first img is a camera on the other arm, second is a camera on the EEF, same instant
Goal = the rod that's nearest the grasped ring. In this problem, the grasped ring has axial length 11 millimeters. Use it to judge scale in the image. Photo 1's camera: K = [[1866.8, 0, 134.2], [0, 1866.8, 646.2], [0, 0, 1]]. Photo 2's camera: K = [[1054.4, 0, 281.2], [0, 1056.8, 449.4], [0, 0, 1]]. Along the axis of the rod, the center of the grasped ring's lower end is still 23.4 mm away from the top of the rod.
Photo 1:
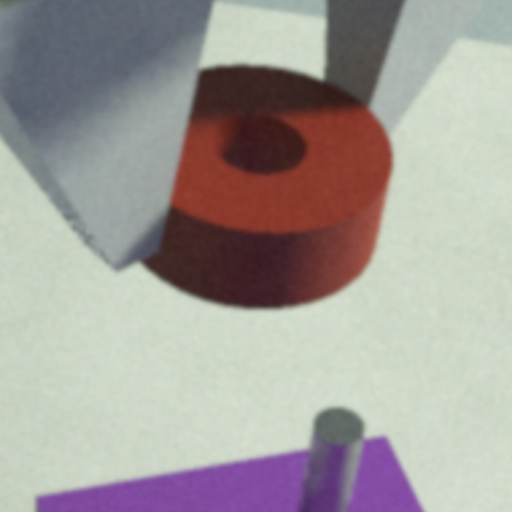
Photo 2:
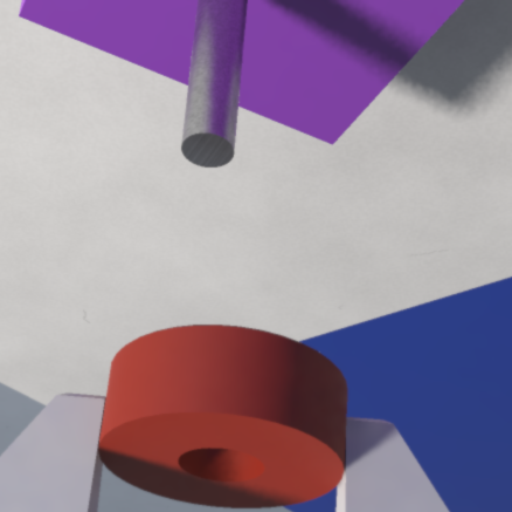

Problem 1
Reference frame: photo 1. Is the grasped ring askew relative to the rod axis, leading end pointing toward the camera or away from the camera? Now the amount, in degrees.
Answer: toward, 1°
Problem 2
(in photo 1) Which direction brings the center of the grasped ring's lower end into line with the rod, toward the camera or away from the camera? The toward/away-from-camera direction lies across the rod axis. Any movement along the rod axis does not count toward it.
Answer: toward
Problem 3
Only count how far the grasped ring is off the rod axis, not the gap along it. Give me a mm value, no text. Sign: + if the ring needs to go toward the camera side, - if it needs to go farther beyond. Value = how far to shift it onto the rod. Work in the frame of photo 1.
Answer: 6.1
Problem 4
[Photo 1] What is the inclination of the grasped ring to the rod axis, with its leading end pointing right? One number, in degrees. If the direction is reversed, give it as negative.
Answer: -1
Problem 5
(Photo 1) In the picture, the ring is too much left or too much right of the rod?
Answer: Too much left
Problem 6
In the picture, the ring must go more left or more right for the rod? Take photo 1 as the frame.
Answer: More right
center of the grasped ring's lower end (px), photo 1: [248, 224]
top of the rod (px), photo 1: [339, 425]
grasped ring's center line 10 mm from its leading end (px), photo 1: [258, 152]
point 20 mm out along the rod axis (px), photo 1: [364, 301]
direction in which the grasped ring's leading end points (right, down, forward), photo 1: [-0.07, 0.61, 0.79]
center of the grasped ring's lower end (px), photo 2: [229, 383]
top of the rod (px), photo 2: [207, 150]
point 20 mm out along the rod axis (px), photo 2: [193, 294]
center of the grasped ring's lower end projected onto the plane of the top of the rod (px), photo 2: [242, 226]
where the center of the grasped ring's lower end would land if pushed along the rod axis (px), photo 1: [229, 372]
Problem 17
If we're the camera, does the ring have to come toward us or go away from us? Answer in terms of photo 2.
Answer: toward us
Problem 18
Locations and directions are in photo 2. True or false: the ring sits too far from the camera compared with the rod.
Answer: True
